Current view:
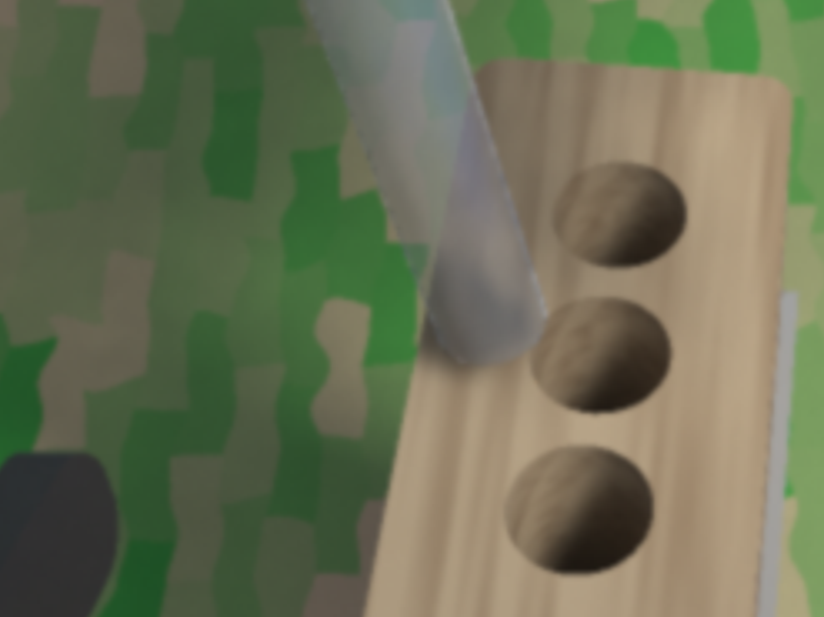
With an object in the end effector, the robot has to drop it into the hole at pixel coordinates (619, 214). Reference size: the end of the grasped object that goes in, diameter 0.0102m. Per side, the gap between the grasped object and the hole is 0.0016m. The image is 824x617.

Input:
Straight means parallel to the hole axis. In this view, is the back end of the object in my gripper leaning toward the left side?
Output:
Yes

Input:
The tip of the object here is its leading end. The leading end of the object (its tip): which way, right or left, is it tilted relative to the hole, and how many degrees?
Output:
Right, 6.9°

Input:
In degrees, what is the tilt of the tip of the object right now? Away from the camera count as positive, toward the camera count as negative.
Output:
-16.0°

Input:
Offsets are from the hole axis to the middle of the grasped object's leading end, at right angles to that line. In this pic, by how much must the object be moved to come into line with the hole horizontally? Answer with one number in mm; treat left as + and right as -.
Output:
-13.3 mm

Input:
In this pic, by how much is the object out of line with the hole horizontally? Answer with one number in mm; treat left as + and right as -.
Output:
+13.3 mm

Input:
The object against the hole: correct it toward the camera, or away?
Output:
away

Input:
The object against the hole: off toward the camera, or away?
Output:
toward the camera

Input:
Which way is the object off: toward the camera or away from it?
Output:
Toward the camera, 14.1 mm.
